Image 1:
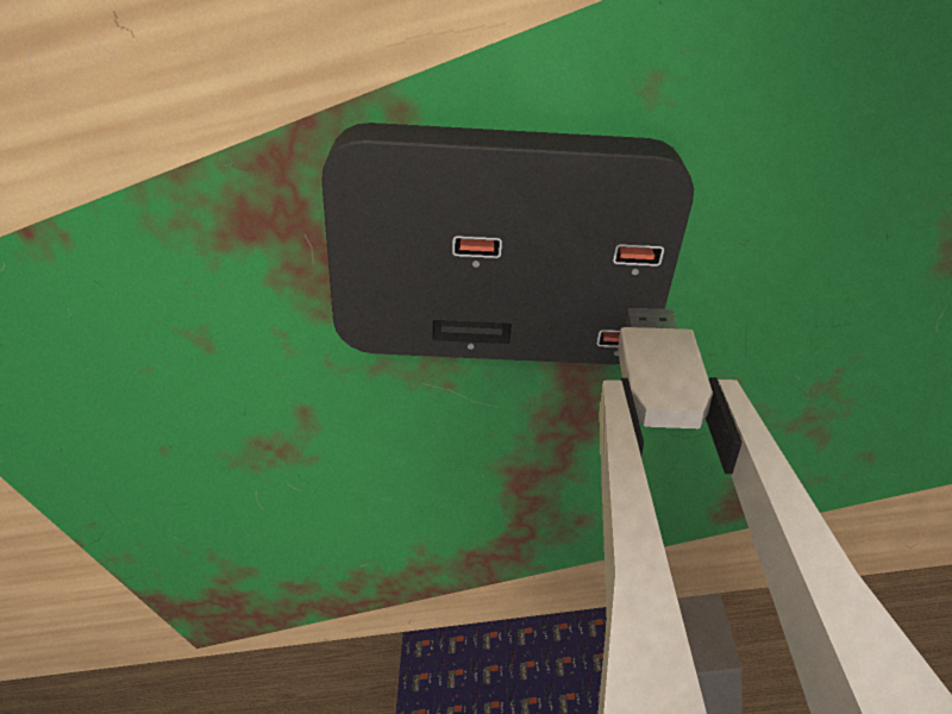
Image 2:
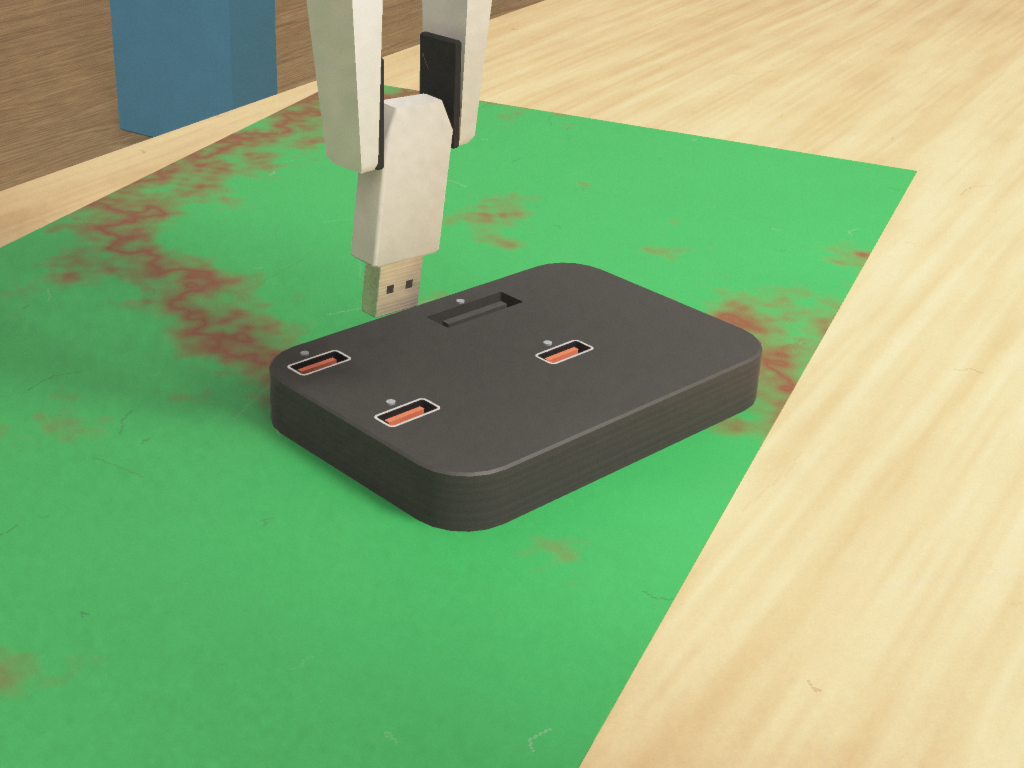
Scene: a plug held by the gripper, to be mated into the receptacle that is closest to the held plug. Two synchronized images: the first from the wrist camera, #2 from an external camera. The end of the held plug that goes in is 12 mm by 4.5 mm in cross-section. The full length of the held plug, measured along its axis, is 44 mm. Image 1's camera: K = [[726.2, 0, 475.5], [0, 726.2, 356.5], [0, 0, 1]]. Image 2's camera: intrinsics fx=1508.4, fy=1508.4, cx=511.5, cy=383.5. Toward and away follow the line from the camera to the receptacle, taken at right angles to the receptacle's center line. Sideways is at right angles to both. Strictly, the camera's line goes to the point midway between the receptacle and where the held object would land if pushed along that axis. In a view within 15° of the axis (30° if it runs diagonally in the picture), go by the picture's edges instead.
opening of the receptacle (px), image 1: [638, 255]
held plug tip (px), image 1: [649, 315]
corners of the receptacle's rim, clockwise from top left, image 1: [618, 246], [662, 248], [658, 264], [614, 262]
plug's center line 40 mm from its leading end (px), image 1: [671, 408]
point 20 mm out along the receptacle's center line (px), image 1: [651, 293]
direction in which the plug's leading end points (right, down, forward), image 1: [0.07, -0.57, 0.82]
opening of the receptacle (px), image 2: [407, 412]
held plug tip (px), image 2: [389, 308]
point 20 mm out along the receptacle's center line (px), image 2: [408, 325]
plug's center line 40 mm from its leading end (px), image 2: [409, 119]
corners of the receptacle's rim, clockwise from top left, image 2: [375, 417], [422, 399], [439, 408], [391, 426]
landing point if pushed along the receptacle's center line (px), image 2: [388, 402]
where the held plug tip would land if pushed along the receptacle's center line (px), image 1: [635, 272]

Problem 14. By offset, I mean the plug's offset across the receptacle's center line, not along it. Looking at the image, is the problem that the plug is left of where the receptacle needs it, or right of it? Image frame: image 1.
It's left of it.

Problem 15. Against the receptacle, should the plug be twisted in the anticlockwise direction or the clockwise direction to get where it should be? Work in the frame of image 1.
clockwise

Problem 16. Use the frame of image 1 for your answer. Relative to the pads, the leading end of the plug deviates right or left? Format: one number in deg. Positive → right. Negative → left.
4

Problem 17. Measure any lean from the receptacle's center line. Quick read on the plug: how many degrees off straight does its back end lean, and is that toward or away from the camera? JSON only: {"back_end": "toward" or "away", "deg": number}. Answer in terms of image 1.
{"back_end": "toward", "deg": 5}

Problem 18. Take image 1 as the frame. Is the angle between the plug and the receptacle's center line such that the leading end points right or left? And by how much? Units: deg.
right, 2°

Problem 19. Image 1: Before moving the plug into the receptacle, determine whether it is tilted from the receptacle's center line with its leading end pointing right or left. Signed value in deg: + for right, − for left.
2

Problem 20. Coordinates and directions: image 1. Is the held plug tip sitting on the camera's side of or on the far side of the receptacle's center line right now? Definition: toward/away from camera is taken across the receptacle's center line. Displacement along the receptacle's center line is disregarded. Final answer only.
far side
